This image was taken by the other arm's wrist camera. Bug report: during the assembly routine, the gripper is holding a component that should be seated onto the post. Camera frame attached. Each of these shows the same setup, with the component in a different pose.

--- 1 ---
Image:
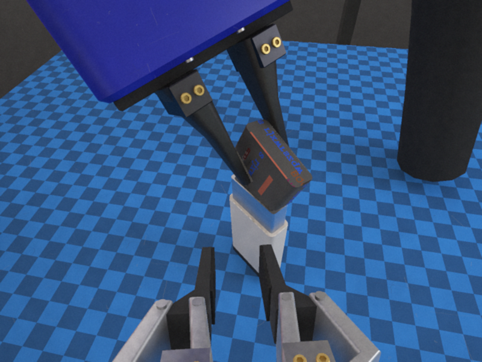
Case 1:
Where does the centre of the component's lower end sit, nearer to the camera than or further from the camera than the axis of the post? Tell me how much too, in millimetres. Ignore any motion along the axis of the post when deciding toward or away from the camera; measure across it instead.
Nearer, 2.9 mm

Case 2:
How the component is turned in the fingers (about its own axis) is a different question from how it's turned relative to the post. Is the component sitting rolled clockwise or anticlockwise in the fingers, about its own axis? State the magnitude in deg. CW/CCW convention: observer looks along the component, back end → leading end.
Clockwise, 6°

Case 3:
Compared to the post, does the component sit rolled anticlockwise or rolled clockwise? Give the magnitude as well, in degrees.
Clockwise, 3°

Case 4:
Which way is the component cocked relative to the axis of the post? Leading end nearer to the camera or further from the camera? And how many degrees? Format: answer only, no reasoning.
Further, 5°
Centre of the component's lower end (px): (260, 177)
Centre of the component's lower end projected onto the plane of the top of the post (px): (260, 192)

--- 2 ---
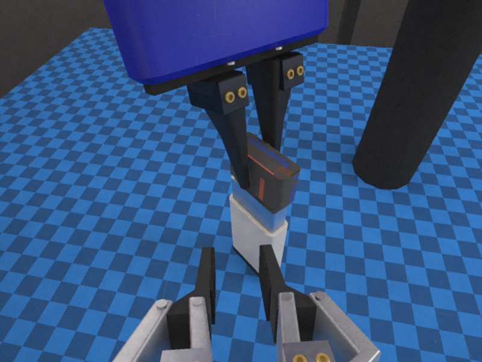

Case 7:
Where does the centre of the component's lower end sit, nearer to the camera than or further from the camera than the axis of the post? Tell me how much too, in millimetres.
Nearer, 1.8 mm

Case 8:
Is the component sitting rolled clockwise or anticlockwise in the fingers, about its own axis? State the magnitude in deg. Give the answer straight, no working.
0°

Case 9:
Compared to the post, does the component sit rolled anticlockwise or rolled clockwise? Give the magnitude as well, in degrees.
0°

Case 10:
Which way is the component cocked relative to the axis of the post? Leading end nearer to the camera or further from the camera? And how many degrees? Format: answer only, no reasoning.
Nearer, 5°
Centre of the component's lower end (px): (260, 185)
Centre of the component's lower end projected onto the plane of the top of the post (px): (260, 191)

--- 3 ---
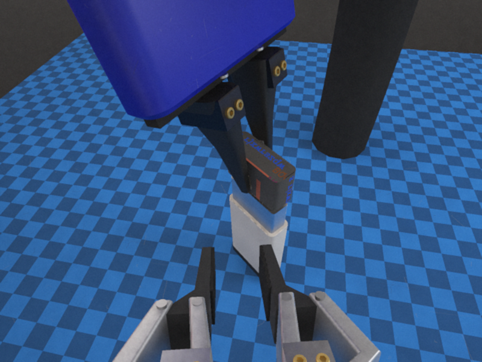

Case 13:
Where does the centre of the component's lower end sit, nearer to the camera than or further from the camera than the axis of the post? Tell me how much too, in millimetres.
Further, 0.3 mm

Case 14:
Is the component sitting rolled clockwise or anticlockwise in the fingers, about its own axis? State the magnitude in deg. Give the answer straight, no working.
Clockwise, 17°

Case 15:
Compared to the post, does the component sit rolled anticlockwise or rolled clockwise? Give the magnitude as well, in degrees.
0°

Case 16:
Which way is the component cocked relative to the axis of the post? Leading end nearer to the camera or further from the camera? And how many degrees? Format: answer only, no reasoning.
0°
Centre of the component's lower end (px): (258, 183)
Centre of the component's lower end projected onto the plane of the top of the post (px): (257, 189)

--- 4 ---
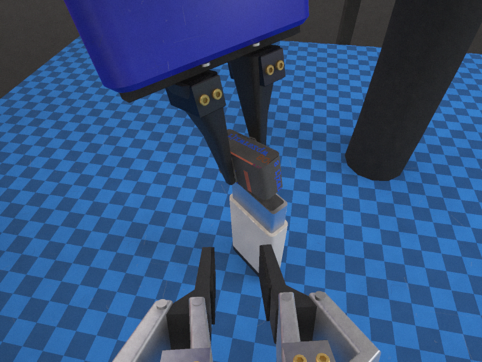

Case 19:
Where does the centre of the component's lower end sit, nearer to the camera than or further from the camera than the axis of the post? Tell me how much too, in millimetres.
Further, 4.0 mm

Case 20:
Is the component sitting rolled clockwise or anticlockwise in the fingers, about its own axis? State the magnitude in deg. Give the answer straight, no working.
Anticlockwise, 3°

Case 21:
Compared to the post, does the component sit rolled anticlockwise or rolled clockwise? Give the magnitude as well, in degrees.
Anticlockwise, 4°

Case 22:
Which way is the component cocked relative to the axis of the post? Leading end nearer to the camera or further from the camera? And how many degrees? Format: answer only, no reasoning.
Nearer, 5°
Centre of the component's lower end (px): (249, 178)
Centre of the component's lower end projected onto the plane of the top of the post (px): (249, 185)

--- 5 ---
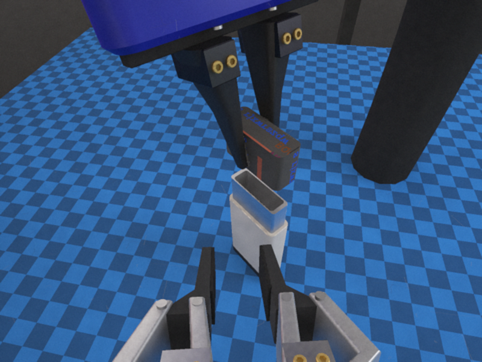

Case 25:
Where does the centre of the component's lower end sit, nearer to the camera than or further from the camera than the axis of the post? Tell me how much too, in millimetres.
0.0 mm

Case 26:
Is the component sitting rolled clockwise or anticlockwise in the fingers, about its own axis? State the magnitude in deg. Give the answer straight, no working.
0°

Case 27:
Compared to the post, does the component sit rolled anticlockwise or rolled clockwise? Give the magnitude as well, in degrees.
0°

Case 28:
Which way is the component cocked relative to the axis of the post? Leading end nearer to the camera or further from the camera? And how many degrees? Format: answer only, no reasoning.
0°
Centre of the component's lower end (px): (259, 163)
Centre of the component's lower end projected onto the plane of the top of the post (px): (258, 189)
